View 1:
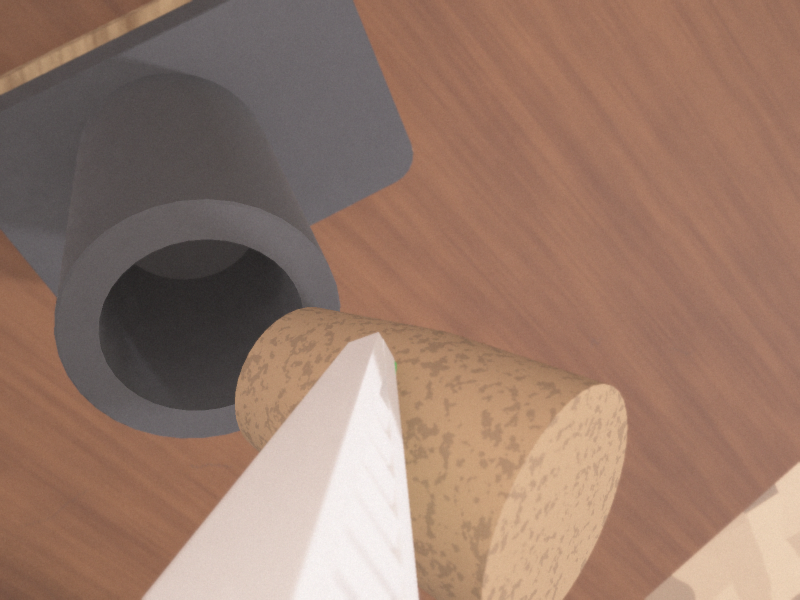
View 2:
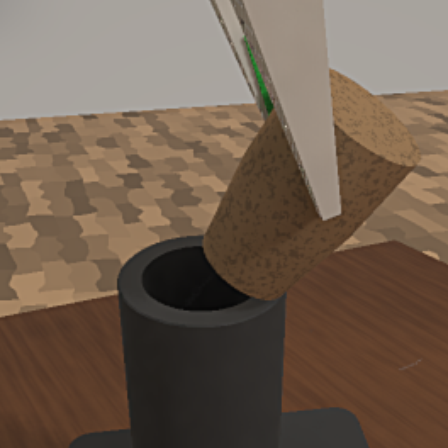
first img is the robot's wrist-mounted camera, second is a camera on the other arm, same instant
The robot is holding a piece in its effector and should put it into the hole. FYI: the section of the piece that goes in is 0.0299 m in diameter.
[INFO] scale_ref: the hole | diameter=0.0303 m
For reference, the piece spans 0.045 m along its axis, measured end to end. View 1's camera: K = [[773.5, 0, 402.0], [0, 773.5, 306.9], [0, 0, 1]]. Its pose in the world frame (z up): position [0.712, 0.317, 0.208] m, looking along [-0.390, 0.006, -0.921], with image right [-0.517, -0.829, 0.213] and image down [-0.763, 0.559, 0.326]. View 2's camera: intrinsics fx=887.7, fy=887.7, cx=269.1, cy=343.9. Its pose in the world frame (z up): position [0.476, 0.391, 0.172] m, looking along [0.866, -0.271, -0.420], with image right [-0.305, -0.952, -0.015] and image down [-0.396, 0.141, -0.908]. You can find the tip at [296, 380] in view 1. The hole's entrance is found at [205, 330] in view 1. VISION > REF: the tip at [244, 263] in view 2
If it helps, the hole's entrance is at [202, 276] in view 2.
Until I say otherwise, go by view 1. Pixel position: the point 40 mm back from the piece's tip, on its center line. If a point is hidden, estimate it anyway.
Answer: [522, 493]
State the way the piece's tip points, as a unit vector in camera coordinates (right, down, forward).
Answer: [-0.76, -0.28, 0.59]
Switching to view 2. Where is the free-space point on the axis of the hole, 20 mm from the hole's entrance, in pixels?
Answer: [200, 205]
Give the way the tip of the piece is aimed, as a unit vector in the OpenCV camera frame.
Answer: [-0.55, 0.64, 0.53]
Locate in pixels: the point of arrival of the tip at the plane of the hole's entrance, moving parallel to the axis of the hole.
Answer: [244, 295]
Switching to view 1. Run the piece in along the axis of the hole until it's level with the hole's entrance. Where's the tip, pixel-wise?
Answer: [286, 348]
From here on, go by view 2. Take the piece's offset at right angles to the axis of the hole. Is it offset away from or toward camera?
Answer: Toward
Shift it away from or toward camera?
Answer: Away
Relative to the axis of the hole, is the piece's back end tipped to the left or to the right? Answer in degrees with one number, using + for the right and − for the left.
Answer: 32
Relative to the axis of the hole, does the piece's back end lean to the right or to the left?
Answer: right
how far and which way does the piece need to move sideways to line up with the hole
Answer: 10 mm left
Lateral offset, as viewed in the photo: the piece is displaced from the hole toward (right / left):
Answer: Right
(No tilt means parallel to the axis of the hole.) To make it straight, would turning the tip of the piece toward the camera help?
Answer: Yes
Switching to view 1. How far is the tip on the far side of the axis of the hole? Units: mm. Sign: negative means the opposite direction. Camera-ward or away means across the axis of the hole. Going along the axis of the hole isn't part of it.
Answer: 7
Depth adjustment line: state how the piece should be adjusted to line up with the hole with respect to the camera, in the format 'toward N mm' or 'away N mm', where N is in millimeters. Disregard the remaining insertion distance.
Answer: toward 7 mm
